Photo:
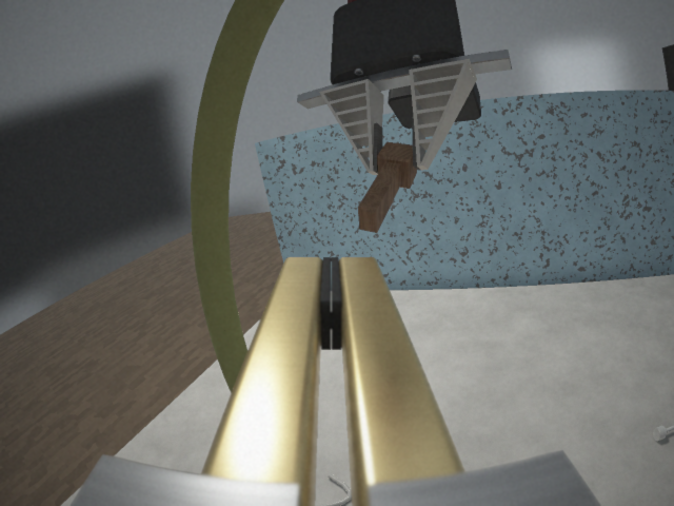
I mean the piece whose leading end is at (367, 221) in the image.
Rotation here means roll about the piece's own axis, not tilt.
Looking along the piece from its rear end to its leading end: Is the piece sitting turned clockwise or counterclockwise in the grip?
Counterclockwise
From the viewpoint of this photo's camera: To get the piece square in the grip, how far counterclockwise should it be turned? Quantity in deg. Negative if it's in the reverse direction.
16
